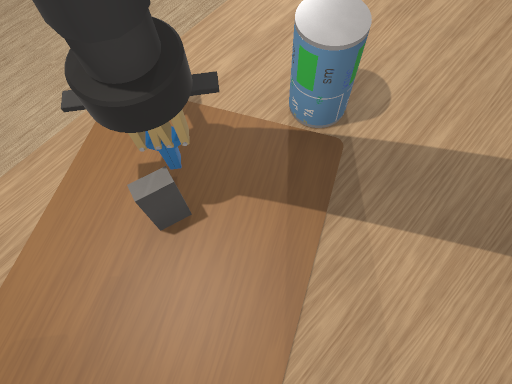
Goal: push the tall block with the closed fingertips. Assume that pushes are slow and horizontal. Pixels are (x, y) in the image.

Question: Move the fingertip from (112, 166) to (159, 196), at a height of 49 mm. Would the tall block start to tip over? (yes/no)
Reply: yes
